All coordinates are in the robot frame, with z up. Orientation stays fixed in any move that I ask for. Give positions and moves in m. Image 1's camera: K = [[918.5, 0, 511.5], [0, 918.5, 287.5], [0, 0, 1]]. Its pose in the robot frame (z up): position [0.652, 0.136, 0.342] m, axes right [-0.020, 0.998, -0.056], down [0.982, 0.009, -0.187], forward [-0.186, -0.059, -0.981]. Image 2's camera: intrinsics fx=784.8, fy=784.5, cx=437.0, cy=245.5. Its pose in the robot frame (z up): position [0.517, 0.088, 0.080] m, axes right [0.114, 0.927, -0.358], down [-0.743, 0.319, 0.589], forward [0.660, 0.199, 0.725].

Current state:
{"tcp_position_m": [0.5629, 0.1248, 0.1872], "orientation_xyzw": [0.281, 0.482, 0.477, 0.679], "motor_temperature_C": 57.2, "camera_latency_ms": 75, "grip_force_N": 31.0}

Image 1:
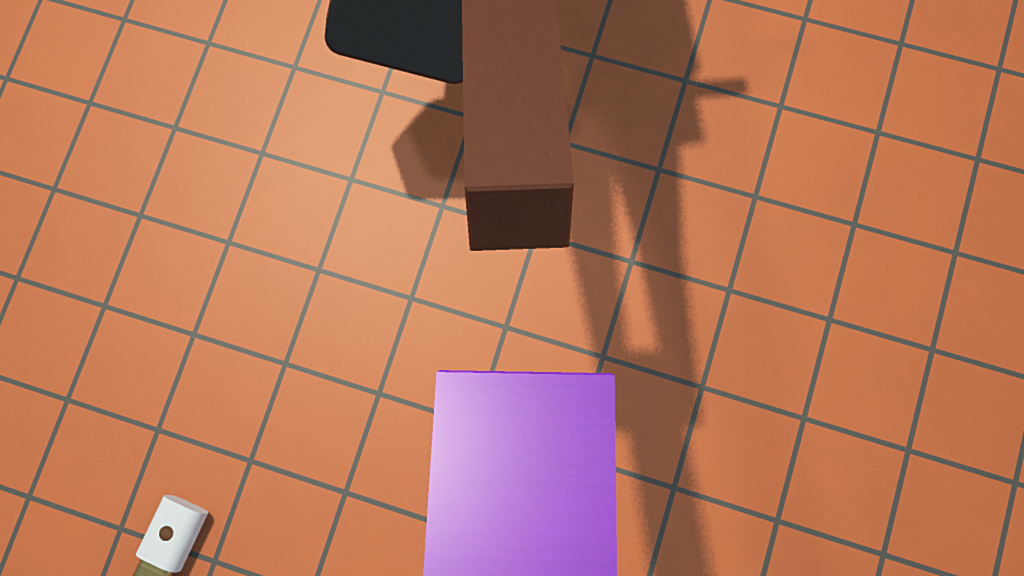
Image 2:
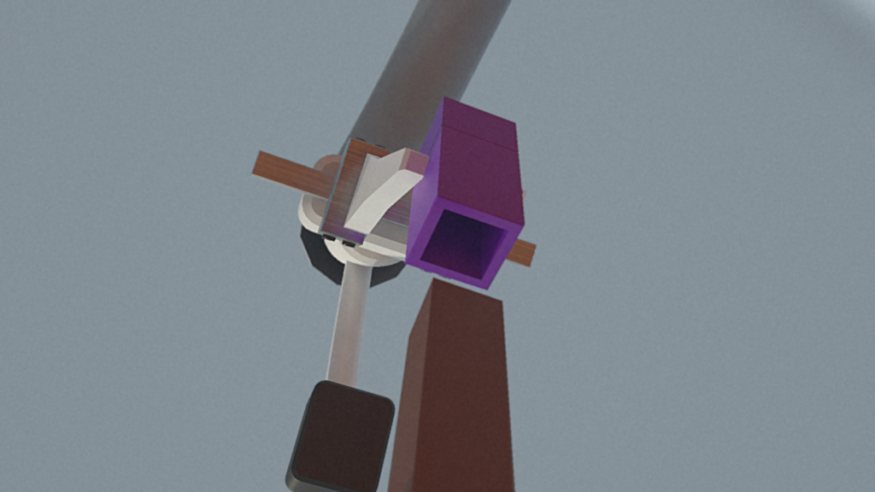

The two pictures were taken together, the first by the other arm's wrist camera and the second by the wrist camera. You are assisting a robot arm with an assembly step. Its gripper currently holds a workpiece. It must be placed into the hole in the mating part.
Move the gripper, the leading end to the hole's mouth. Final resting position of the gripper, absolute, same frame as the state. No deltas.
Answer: [0.5893, 0.1267, 0.1933]
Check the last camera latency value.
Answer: 75 ms
